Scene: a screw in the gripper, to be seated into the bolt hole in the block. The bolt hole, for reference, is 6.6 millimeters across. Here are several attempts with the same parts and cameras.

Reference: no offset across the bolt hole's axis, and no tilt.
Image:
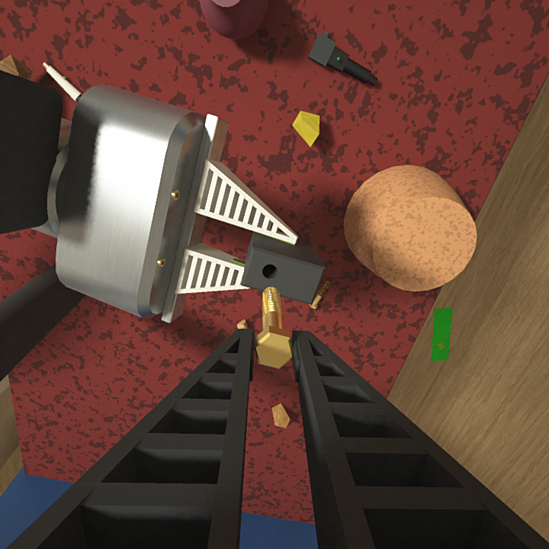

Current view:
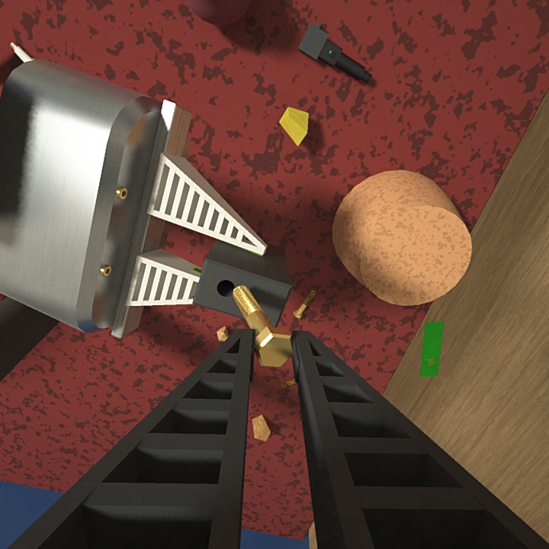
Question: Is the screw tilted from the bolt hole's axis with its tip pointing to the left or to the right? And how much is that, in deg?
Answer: Left, 17°
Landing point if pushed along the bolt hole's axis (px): (241, 288)
